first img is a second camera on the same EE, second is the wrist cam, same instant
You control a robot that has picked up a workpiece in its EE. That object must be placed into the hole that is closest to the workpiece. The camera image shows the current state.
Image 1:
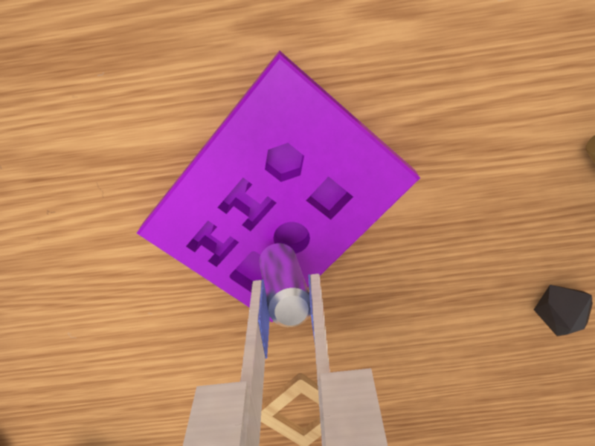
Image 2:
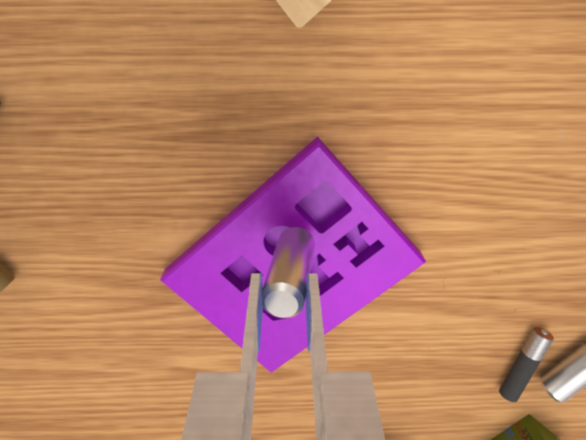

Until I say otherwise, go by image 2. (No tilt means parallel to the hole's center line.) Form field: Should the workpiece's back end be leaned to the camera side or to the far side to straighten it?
The back end should be leaned 4° to the camera side.

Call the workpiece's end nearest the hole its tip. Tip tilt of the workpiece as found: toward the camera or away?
As found, the tip is tilted 4° toward the camera.

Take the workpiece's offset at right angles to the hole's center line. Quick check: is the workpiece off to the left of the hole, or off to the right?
It's off to the right.

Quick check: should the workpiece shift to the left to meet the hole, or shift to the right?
It should shift to the left.

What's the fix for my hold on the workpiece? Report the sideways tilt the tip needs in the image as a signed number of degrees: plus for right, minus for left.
-9°

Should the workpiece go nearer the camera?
No

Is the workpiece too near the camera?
Yes

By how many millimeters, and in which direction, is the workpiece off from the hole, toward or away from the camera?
4.7 mm toward the camera
